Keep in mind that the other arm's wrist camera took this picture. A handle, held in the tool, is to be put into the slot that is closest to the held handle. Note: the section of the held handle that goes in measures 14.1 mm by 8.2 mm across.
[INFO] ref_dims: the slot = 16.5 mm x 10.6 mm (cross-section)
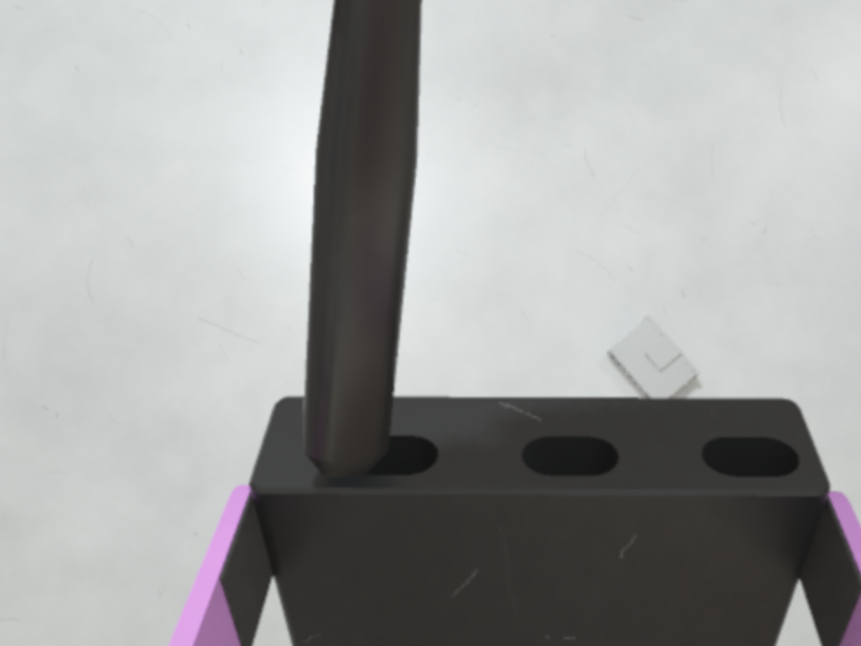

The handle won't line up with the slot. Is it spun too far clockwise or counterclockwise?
It's spun 26.1° too far counterclockwise.
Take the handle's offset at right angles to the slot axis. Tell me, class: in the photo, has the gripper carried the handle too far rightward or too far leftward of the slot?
It has carried it too far leftward.
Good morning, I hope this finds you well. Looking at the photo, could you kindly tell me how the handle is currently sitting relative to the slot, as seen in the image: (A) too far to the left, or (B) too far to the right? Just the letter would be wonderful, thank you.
A
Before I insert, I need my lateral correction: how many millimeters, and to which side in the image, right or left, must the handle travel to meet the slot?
8 mm, right
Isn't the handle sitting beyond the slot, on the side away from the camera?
No
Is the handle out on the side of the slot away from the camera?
No
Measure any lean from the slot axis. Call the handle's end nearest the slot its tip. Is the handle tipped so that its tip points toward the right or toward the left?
Its tip points toward the left.
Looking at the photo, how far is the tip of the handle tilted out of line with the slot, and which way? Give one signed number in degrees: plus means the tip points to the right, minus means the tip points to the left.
-11.3°
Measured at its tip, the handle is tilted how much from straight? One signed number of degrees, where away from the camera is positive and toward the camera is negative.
-10.6°
